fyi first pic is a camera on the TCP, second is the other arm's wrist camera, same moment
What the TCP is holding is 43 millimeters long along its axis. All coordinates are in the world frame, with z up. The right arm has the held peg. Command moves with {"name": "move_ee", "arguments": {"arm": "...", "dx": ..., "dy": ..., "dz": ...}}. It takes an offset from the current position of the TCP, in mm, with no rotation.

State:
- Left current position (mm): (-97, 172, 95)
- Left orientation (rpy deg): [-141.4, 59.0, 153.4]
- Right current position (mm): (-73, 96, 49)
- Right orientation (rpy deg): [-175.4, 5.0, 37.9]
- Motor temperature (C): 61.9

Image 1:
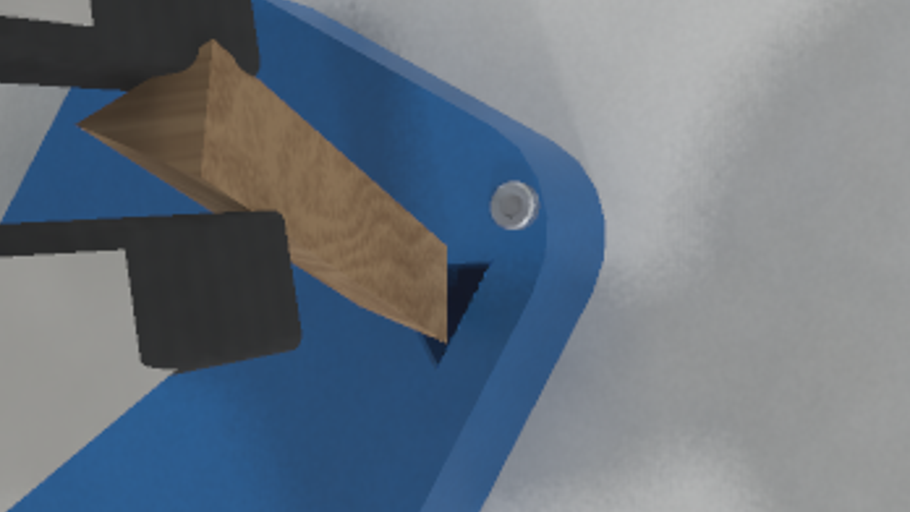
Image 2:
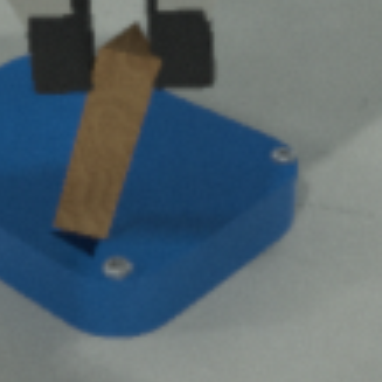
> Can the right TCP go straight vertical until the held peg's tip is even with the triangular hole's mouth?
{"name": "move_ee", "arguments": {"arm": "right", "dx": 0, "dy": 0, "dz": -3}}
